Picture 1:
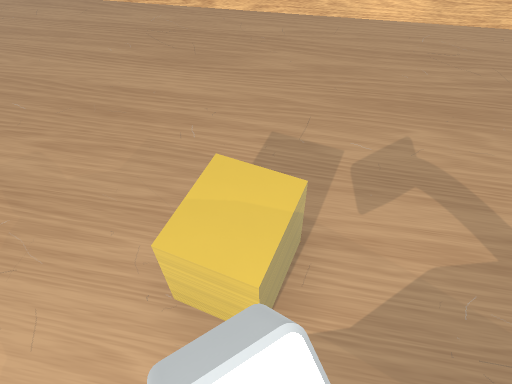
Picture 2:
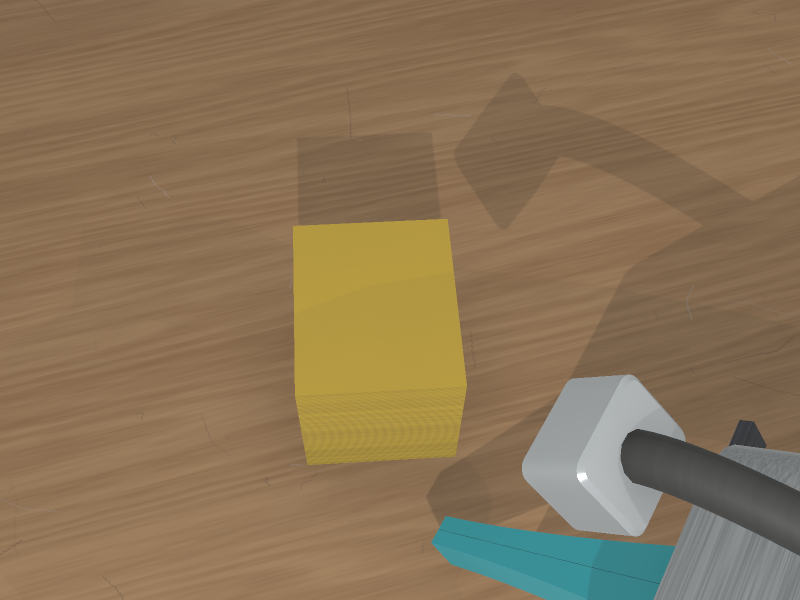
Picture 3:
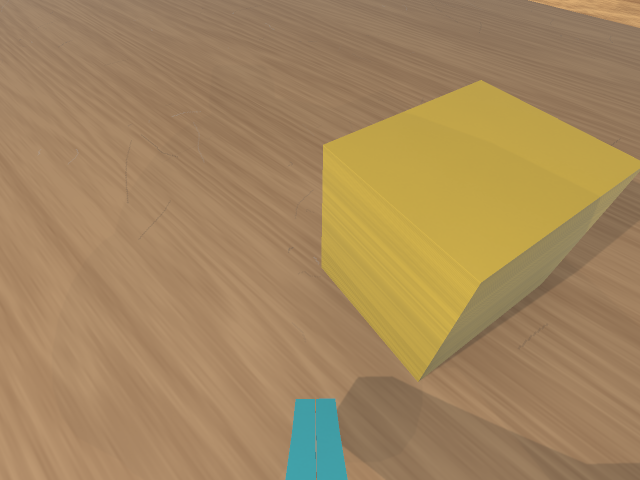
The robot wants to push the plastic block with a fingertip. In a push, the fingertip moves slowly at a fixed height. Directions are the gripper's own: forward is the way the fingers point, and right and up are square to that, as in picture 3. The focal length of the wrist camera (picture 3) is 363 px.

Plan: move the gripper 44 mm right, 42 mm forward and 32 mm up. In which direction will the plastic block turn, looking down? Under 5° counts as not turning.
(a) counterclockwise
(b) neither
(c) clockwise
b

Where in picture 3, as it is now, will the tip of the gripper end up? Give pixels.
(421, 276)
